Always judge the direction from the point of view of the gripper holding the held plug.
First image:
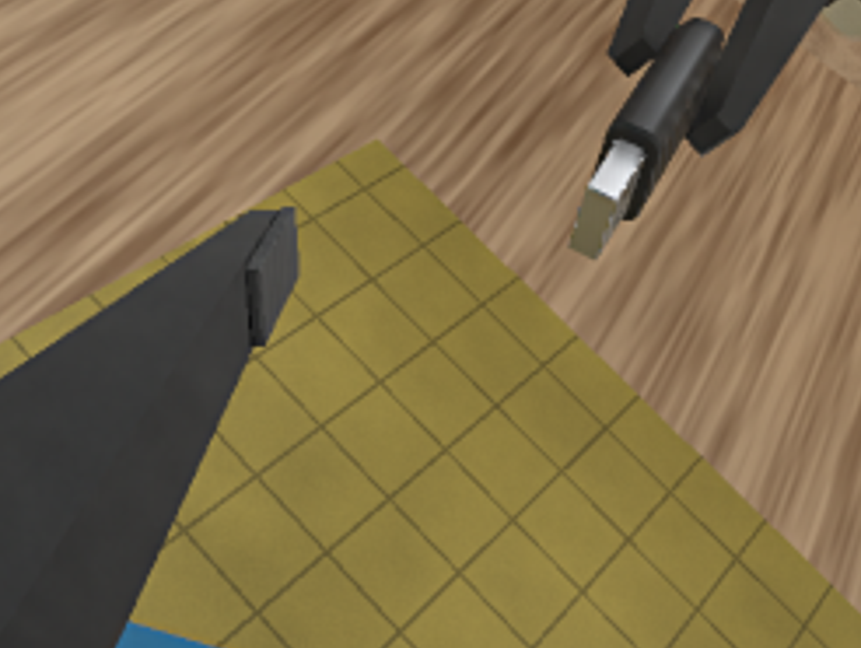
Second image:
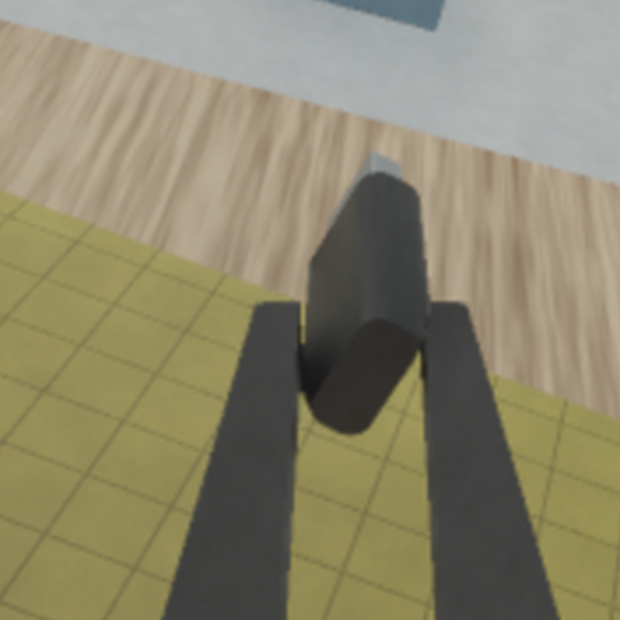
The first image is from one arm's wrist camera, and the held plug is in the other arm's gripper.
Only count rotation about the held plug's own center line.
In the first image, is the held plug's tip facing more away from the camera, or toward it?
Toward
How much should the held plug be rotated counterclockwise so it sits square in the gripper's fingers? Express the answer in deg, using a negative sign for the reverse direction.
29
